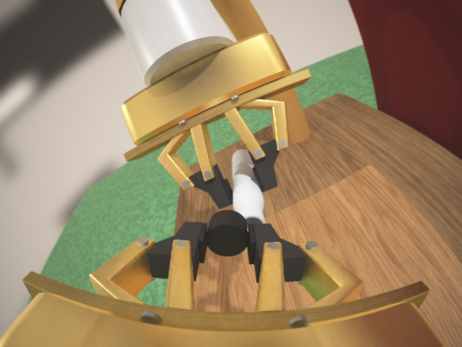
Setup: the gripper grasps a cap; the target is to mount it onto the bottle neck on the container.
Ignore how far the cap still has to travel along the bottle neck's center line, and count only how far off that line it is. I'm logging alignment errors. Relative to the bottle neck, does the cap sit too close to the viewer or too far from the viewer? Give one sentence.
It sits too close to the viewer.
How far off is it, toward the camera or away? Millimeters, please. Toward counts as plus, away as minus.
+1.6 mm
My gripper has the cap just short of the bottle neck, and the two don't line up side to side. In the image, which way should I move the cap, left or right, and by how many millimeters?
Right, 11.8 mm
